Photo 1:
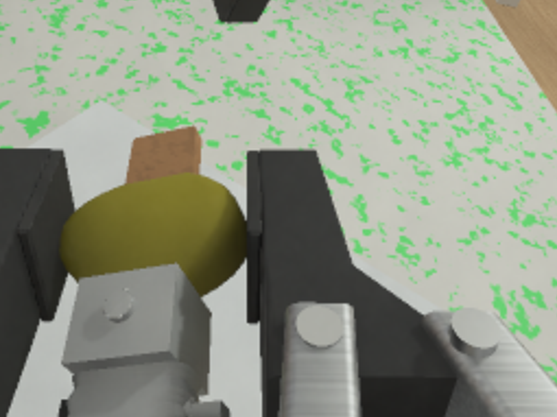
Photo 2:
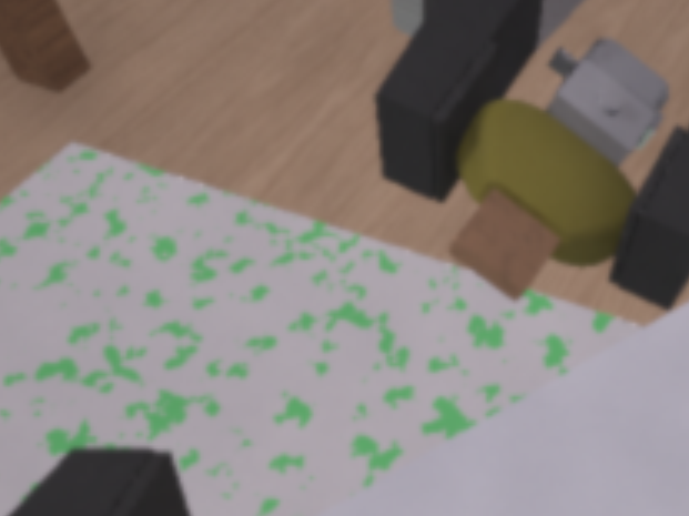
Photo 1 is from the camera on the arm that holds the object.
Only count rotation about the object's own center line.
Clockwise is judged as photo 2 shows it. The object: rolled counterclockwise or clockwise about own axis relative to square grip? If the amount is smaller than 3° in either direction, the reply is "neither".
Clockwise
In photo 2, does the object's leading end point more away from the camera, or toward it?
Toward
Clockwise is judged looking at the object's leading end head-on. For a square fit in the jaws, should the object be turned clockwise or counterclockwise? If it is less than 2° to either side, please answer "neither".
Counterclockwise
